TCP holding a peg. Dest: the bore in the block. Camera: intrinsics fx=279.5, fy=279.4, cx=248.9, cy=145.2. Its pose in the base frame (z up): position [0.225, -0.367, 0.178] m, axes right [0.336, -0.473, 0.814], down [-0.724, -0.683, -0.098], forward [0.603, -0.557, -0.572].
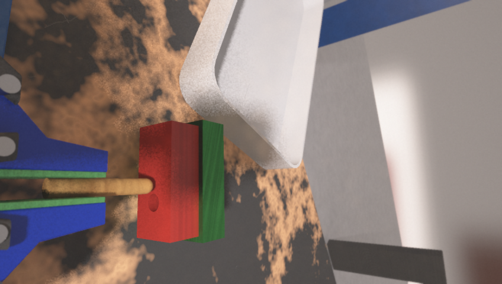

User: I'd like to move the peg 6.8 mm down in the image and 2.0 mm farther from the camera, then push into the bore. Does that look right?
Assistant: Yes. It's already straight, so go ahead.

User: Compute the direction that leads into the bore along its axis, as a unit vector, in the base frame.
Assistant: [0.61, -0.79, 0.00]

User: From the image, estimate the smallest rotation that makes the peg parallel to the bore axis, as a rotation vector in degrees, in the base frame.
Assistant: [0, 0, 0]

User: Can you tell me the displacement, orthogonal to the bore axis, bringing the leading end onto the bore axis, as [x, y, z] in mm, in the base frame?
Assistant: [-5.5, -4.2, -1.8]

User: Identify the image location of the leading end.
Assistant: (151, 185)

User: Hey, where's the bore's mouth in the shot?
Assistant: (153, 202)

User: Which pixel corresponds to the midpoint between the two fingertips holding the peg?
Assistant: (87, 187)

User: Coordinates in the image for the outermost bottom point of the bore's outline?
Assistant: (153, 211)

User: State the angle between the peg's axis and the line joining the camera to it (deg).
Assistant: 54.7

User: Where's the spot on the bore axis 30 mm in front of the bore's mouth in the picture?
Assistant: (74, 209)

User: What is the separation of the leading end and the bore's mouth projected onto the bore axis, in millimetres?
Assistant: 2.4

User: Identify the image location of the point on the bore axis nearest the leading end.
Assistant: (148, 203)

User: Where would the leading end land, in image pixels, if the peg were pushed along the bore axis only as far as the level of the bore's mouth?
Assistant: (156, 185)
